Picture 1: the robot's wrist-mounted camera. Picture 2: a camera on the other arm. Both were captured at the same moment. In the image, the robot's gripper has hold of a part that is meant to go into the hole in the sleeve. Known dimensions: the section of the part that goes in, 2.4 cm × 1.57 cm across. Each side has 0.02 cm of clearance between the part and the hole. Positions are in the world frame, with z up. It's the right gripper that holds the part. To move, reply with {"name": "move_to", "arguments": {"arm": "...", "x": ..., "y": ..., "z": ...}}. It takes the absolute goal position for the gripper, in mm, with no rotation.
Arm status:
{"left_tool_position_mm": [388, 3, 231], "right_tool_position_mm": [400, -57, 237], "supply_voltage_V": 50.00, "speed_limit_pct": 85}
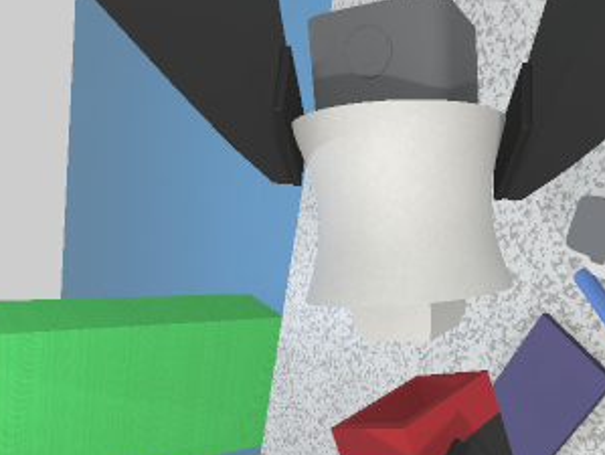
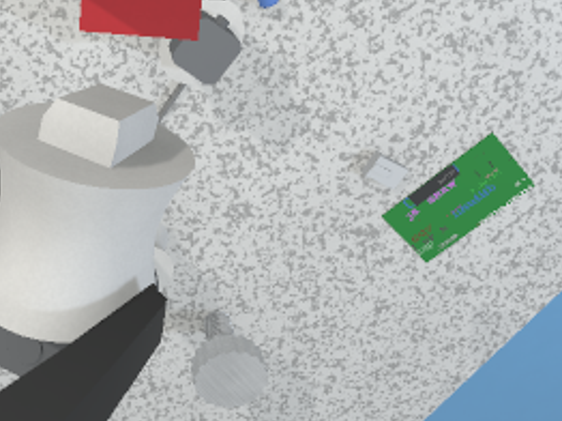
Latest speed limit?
85%

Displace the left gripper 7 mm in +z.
{"name": "move_to", "arguments": {"arm": "left", "x": 388, "y": 3, "z": 238}}
